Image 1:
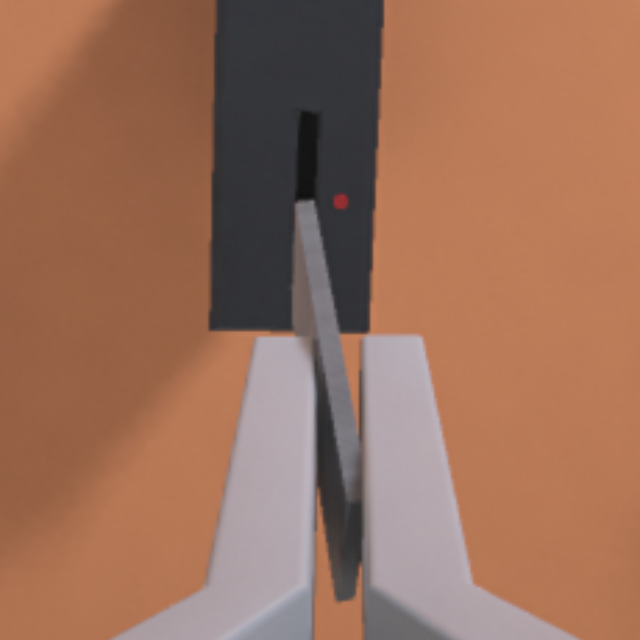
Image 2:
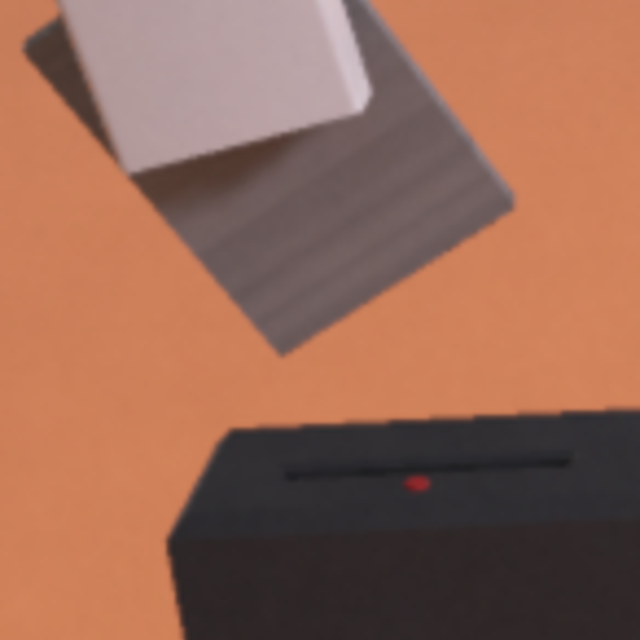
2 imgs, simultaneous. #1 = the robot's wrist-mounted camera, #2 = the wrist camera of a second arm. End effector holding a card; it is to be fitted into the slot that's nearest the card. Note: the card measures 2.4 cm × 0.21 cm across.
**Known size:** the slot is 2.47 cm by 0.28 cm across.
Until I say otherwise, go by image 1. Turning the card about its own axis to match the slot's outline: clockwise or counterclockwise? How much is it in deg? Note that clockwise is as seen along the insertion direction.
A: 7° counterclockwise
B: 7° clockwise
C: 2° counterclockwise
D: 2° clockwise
D
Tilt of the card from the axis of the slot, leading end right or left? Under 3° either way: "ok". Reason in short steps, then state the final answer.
Leading end at [301, 261]
30 mm back along its center line: [348, 532]
If it were straight, that would be at [292, 428]
The difference has a component of 63.3 px right
At about 10.58 px/mm, that's 63.3 / 10.58 = 6.0 mm
Its rear end leans asin(6.0 / 30) = 12° that way, so its leading end points left
=> left
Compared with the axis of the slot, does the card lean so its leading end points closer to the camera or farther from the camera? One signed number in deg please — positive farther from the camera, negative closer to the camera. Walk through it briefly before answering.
Leading end at [301, 261]
30 mm back along its center line: [348, 532]
If it were straight, that would be at [292, 428]
The difference has a component of 133.9 px farther from the camera
At about 9.54 px/mm, that's 133.9 / 9.54 = 14.0 mm
Its rear end leans asin(14.0 / 30) = 28° that way, so its leading end points closer to the camera
=> -28
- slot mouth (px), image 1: [305, 199]
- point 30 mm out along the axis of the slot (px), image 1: [298, 325]
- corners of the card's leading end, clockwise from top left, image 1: [295, 201], [313, 199], [307, 314], [291, 316]
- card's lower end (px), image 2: [397, 279]
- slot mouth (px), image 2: [424, 465]
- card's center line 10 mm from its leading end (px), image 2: [322, 184]
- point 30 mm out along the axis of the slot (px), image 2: [377, 109]
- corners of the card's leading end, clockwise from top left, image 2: [283, 346], [517, 197], [517, 209], [281, 359]
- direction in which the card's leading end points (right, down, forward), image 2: [0.53, 0.62, 0.57]
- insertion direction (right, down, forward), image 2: [0.06, 0.86, 0.51]
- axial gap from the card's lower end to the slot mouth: 16.2 mm
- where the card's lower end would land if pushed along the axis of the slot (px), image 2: [422, 465]
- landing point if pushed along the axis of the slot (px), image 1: [305, 201]
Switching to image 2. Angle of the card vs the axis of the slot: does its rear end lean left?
yes
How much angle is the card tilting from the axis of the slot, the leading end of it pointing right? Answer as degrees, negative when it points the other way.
30
